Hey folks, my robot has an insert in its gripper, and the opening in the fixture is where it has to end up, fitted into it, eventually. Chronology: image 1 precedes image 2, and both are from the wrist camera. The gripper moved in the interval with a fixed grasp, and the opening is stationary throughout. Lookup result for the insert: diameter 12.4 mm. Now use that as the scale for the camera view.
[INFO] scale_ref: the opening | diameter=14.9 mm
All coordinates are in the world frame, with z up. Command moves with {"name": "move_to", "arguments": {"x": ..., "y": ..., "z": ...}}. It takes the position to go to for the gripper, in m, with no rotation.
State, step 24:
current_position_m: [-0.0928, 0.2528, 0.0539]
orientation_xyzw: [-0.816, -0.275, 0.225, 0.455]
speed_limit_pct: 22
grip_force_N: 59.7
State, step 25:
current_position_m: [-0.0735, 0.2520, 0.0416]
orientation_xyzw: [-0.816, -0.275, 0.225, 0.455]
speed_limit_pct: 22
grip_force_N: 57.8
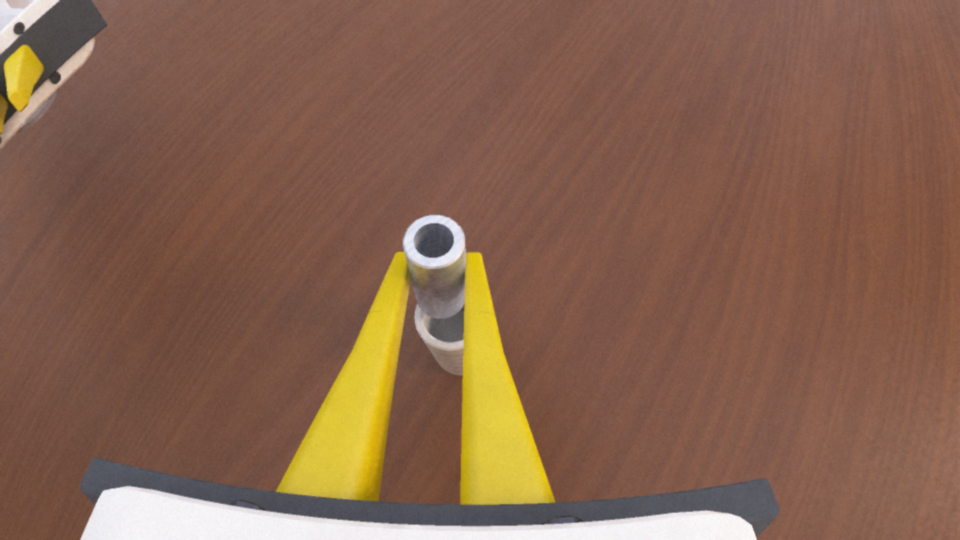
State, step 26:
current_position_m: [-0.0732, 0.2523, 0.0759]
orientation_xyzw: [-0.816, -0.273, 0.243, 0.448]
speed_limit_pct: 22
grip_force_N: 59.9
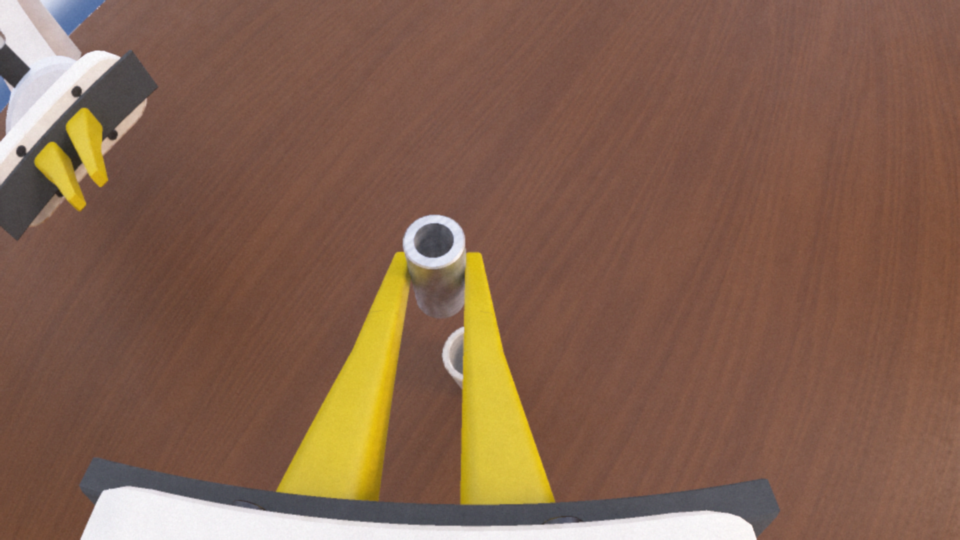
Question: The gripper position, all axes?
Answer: [-0.0732, 0.2523, 0.0759]
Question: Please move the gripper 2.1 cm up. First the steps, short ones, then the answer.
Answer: Now at [-0.0732, 0.2523, 0.0759]
Move by [0.0000, 0.0000, 0.0210]
x: -0.0732 + 0.0000 = -0.0732
y: 0.2523 + 0.0000 = 0.2523
z: 0.0759 + 0.0210 = 0.0969
=> {"name": "move_to", "arguments": {"x": -0.0732, "y": 0.2523, "z": 0.0969}}
